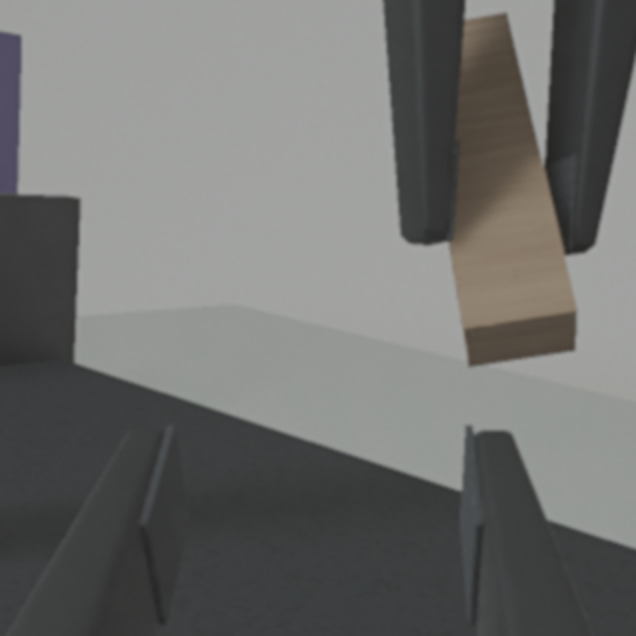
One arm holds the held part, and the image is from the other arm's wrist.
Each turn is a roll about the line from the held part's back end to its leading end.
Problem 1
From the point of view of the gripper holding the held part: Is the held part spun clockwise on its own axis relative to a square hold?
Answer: Yes
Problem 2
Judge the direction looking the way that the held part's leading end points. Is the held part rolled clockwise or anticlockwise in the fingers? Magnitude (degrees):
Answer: 22 degrees clockwise
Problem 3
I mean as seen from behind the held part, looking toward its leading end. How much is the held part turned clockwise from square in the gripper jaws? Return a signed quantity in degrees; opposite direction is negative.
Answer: 22
